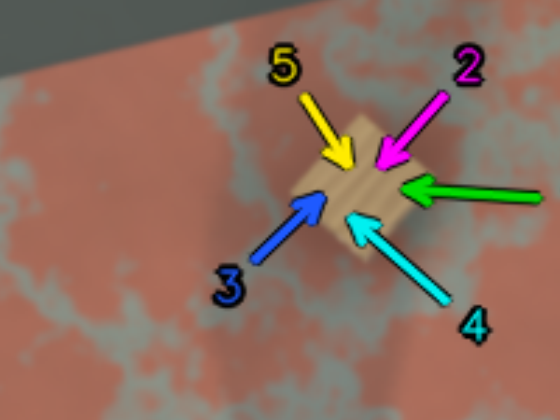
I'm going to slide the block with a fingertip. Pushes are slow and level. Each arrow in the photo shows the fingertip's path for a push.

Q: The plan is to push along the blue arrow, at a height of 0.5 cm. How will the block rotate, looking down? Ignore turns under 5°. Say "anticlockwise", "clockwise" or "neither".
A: clockwise
